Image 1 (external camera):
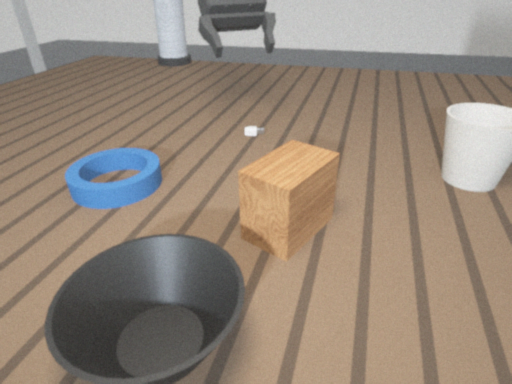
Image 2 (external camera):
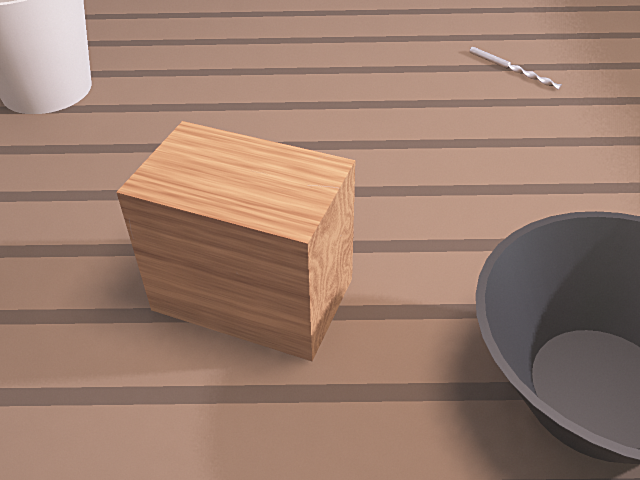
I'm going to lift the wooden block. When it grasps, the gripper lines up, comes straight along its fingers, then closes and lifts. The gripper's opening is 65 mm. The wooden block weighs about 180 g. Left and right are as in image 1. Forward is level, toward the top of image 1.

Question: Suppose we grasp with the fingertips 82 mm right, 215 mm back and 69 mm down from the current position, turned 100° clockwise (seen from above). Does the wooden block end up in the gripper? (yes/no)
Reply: no
